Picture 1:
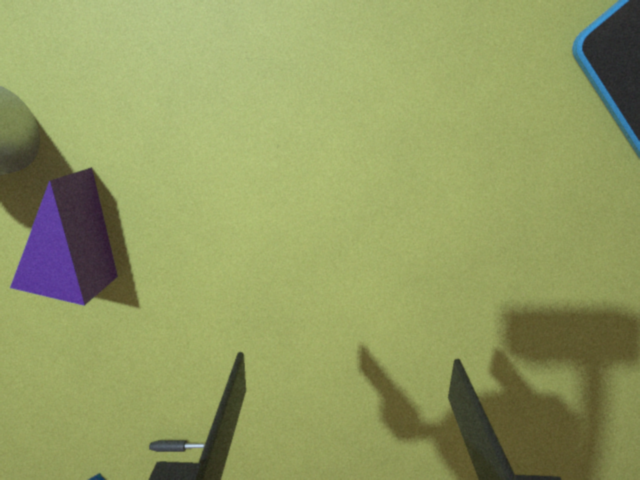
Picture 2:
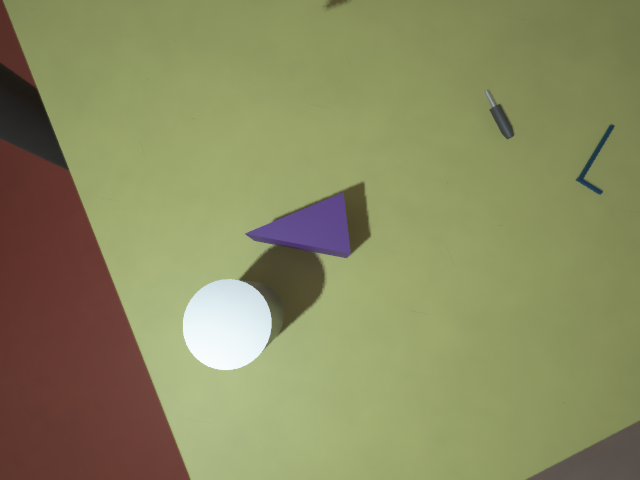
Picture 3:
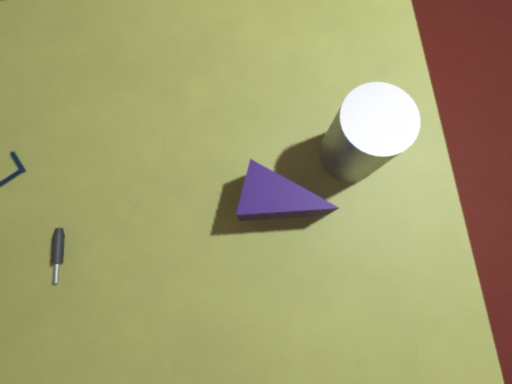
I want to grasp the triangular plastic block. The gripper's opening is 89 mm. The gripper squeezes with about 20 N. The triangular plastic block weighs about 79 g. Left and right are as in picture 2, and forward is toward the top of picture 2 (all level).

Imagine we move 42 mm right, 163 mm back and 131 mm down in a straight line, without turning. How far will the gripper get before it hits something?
About 160 mm
